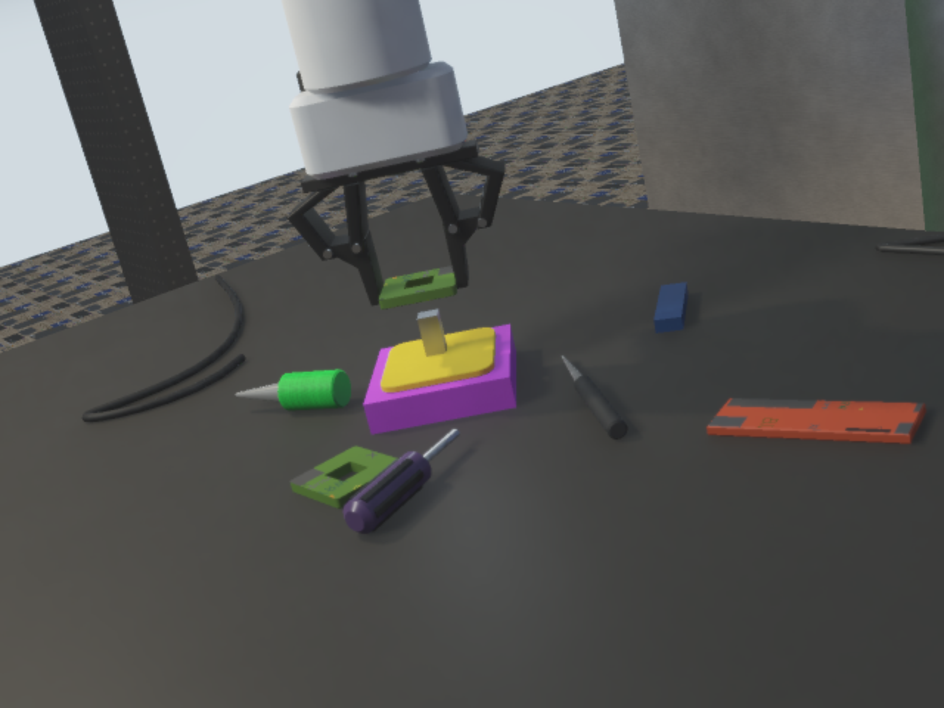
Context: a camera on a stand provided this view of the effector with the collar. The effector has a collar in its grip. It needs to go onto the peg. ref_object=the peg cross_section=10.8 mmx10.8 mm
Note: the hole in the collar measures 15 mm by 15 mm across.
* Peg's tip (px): (427, 313)
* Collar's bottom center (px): (421, 291)
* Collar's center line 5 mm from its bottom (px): (419, 282)
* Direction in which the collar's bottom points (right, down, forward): [0.21, 0.92, 0.32]
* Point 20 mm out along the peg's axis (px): (419, 278)

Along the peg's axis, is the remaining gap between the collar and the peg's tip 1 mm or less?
No
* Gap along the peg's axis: 13.2 mm
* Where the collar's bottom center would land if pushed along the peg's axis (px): (427, 315)

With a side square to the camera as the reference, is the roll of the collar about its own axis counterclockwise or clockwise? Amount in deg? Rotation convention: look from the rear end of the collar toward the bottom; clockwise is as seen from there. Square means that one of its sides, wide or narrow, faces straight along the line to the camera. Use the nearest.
Clockwise, 8°

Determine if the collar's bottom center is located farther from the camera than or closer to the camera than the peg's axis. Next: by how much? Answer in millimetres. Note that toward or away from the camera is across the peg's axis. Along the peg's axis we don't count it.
Unclear from this view: somewhere between 8.0 mm closer and 3.0 mm farther. I'd look again from closer, or from another side.
